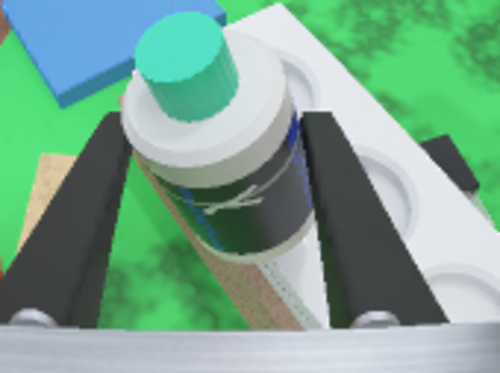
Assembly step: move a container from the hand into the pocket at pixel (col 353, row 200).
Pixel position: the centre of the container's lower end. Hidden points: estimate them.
(256, 205)
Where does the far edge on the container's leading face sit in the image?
(265, 156)
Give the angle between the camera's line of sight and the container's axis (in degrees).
30°
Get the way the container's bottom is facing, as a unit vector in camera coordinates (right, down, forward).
[0.25, 0.53, 0.81]
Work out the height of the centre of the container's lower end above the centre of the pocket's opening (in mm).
15 mm
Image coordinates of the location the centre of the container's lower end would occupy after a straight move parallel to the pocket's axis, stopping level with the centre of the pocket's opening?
(254, 232)
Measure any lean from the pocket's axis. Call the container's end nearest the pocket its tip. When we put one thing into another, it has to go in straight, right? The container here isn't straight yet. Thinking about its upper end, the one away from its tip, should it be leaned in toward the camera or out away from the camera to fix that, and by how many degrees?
Out away from the camera, 4 degrees.
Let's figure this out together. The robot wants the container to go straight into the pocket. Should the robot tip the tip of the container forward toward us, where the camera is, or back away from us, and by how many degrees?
Forward toward us, 4 degrees.
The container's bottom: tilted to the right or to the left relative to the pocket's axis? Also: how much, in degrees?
right, 14°
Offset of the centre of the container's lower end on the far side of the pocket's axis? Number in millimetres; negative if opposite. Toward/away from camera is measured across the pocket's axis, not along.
-15
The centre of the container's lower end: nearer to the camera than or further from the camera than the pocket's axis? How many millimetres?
nearer, 15 mm
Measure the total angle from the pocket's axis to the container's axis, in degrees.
14°
